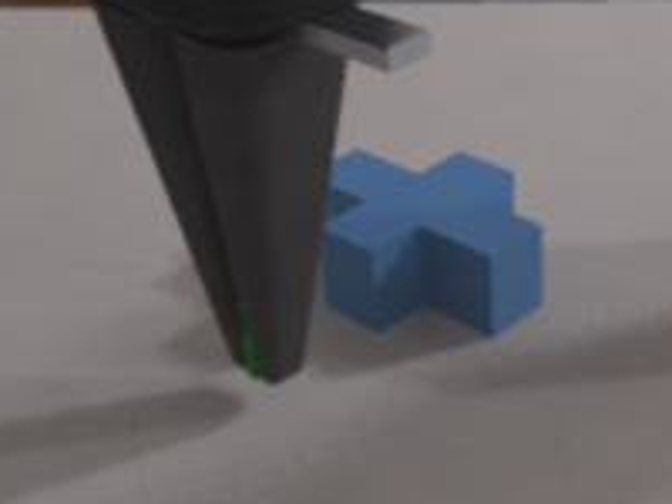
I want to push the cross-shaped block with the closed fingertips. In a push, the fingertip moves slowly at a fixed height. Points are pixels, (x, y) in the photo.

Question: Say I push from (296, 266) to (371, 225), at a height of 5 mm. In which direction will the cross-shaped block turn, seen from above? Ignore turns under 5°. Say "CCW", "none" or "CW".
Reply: CW
